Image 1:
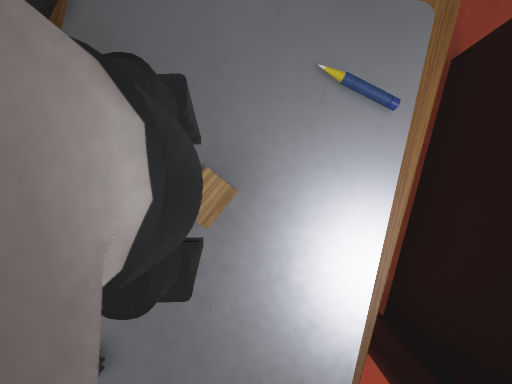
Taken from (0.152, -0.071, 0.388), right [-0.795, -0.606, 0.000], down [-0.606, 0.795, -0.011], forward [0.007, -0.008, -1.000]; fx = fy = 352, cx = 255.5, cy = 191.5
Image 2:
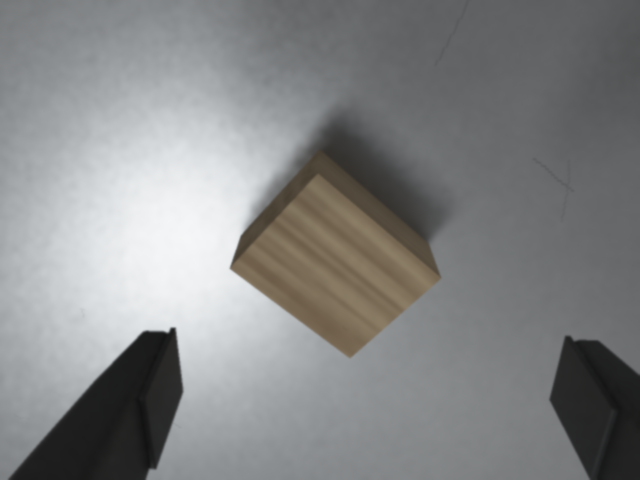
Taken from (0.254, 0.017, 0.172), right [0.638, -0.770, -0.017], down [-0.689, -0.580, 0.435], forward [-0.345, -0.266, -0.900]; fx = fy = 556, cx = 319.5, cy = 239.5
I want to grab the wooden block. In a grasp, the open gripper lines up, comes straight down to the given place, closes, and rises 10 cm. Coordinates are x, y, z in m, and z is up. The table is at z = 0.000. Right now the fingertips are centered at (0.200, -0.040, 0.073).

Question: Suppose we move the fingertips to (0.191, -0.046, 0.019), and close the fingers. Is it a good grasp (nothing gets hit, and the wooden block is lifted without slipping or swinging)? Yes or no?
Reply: Yes

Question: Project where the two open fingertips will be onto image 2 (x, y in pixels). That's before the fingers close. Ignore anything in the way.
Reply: (222, 278) and (483, 284)
